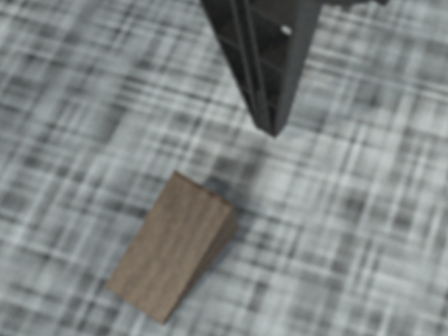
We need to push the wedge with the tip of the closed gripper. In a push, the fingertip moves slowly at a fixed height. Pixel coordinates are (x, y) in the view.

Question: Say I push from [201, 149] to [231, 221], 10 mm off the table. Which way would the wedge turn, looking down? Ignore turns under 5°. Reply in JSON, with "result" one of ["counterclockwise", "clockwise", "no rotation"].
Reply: {"result": "clockwise"}
